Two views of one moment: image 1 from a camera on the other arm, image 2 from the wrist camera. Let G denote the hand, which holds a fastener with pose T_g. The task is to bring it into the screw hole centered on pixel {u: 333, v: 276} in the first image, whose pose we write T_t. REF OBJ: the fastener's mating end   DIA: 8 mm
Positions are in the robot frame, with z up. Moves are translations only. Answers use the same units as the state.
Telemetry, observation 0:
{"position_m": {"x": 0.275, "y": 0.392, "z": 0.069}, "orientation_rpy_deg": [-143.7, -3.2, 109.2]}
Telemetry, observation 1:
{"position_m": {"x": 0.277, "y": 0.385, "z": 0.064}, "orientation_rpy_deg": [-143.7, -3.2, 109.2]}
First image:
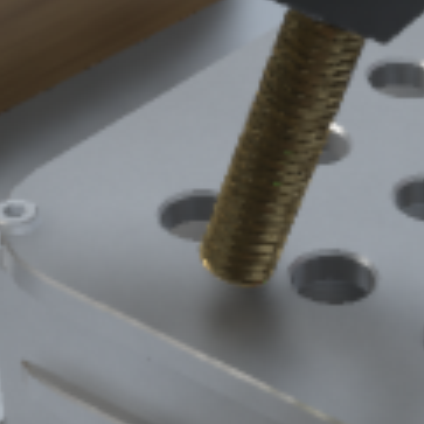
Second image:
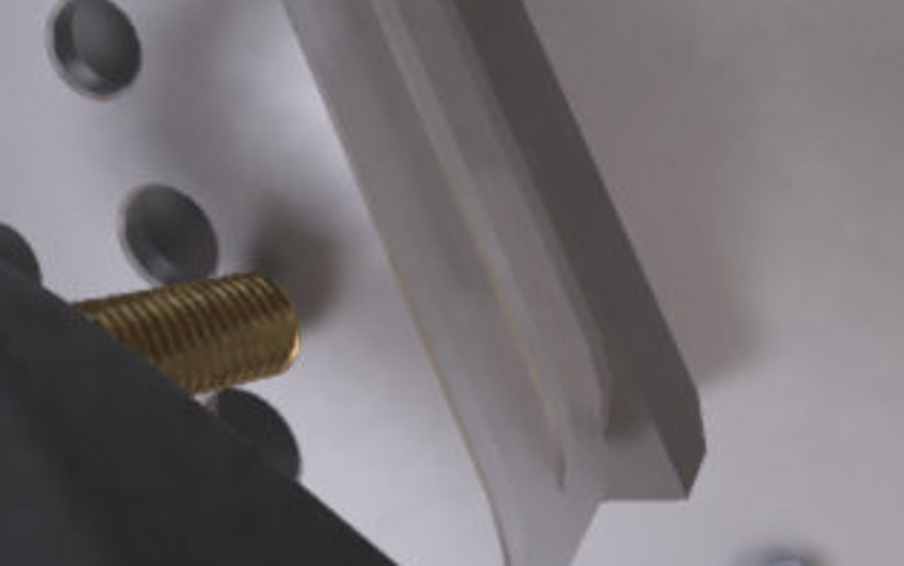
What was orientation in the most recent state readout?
[-143.7, -3.2, 109.2]
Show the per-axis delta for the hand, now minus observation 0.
{"x": 0.002, "y": -0.007, "z": -0.005}
